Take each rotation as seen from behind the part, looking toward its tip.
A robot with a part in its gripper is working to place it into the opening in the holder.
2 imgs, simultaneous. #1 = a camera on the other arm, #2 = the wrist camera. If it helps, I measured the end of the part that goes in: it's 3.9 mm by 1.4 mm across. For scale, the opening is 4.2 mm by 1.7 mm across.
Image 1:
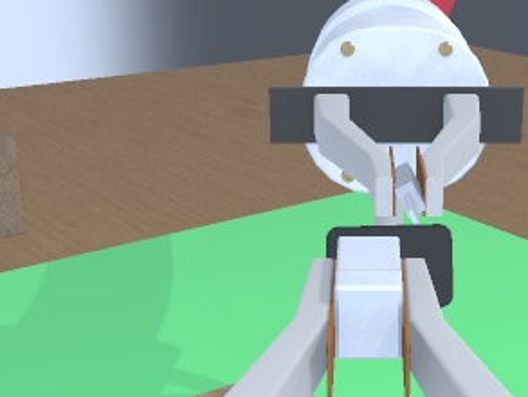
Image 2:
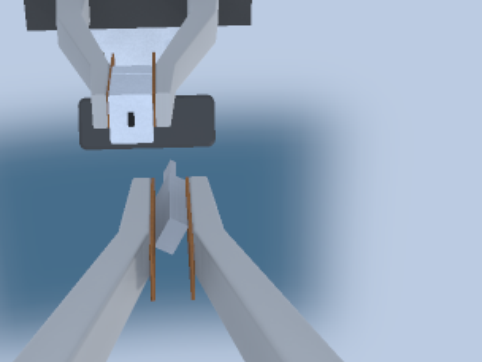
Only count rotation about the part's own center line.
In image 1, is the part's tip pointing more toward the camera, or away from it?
Toward
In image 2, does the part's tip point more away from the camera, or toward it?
Away
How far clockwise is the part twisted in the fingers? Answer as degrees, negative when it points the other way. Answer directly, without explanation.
+28
